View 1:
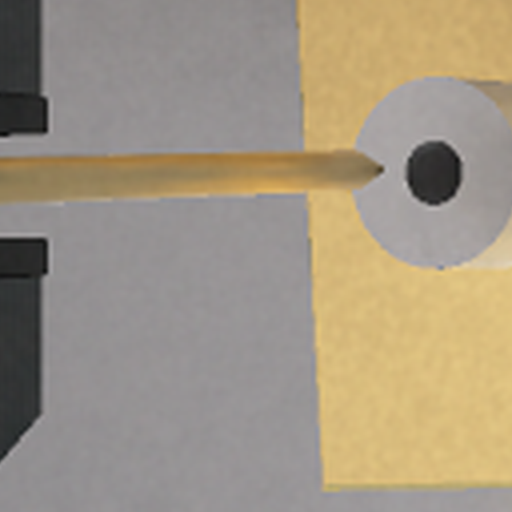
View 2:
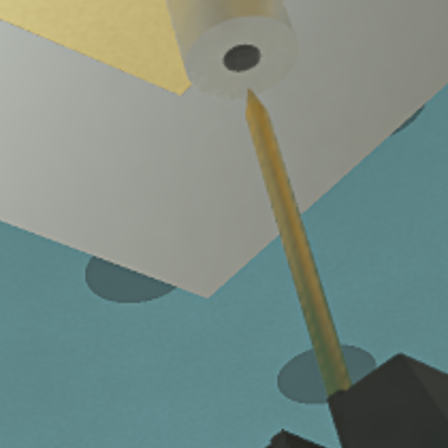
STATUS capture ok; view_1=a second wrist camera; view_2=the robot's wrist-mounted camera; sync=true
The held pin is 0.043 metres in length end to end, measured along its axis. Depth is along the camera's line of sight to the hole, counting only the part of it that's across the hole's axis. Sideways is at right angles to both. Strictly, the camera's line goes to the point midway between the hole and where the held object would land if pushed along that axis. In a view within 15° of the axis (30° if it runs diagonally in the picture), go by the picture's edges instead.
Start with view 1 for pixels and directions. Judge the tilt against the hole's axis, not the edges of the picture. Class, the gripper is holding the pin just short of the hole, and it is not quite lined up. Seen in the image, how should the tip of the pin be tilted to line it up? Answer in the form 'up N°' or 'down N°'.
down 2°
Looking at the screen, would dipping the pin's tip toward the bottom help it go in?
Yes
